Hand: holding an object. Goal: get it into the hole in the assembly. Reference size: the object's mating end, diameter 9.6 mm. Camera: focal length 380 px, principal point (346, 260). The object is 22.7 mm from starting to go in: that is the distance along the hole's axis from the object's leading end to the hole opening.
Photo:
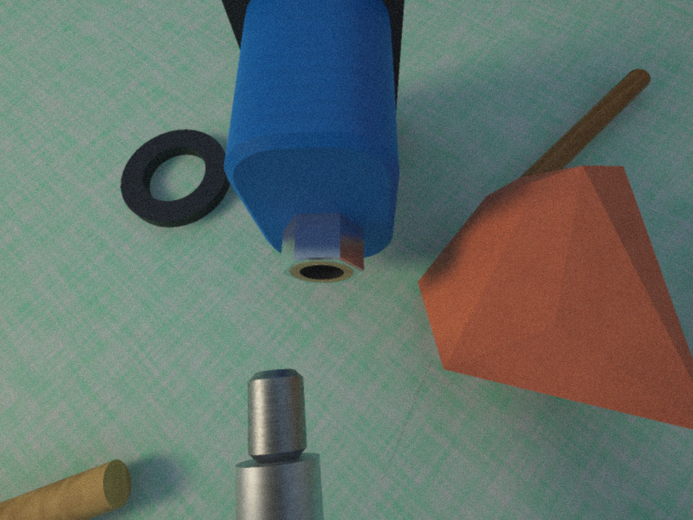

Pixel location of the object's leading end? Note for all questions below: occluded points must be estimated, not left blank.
(275, 371)
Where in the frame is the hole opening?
(321, 272)
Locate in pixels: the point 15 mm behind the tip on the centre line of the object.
(278, 466)
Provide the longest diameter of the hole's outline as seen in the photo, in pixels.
45
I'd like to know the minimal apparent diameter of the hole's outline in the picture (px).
15
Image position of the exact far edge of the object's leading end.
(276, 372)
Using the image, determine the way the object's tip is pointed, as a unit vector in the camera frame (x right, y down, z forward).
[-0.10, -0.93, 0.34]
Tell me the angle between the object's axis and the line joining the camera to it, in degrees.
85.2
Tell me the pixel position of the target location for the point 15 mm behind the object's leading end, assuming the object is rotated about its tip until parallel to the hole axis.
(269, 467)
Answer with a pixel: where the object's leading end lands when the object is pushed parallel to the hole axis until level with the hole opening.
(283, 252)
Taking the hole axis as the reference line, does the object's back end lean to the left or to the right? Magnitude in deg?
5.7° right
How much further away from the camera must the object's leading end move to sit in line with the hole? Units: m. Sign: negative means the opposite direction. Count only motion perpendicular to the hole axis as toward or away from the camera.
0.011
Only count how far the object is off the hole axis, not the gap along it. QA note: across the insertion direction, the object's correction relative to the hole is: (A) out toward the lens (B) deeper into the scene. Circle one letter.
B
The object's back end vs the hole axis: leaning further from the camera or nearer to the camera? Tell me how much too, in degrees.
0.5° further
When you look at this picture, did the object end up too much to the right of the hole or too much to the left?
left
